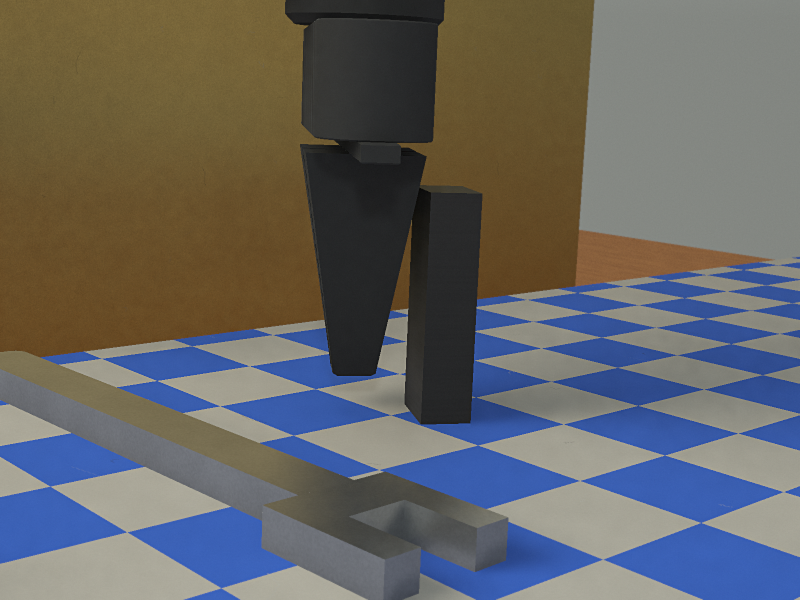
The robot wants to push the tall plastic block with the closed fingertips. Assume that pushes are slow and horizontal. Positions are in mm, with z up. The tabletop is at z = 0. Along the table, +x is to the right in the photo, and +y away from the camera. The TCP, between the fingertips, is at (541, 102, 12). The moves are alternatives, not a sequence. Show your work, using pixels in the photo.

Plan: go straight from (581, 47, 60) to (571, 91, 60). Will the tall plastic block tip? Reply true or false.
Center of mass: (441, 303)
Path: (482, 267) to (446, 245)
The push is 60 mm up, and the edge of the base is 13 mm past the center of mass.
Tipping takes table friction over about 0.2, and most tables have more.
Answer: true

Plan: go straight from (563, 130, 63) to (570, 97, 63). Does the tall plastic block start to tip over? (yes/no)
Center of mass: (441, 303)
Path: (419, 222) to (441, 234)
The push is 63 mm up, and the edge of the base is 13 mm past the center of mass.
Tipping takes table friction over about 0.2, and most tables have more.
Answer: yes
